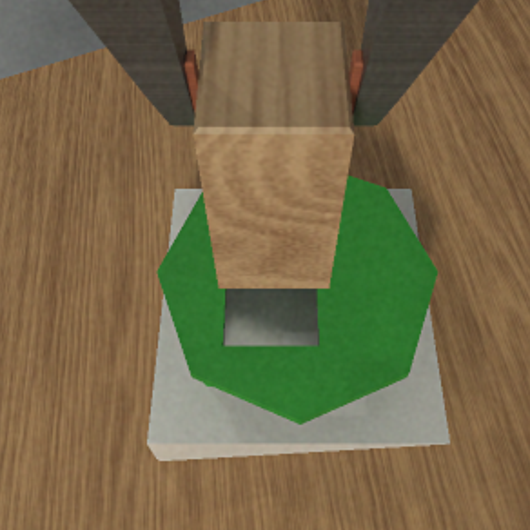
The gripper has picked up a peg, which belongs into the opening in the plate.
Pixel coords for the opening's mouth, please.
[271, 300]

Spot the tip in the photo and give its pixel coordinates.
[273, 241]

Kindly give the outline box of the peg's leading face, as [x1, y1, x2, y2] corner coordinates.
[222, 199, 324, 287]

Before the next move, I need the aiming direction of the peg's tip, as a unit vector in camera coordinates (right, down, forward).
[0.00, 0.60, 0.80]

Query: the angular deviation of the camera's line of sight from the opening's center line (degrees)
24

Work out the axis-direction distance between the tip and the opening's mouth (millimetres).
52.0

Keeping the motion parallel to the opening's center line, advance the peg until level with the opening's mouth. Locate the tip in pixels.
[273, 300]

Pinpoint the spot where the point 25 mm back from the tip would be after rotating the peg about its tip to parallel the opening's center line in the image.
[273, 204]

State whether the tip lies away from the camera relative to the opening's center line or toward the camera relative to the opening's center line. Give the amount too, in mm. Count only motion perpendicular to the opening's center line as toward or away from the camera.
0.4 mm toward

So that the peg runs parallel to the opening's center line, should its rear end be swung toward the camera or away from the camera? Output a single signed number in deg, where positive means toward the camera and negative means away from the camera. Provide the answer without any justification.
-1

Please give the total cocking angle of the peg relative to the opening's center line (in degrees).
1
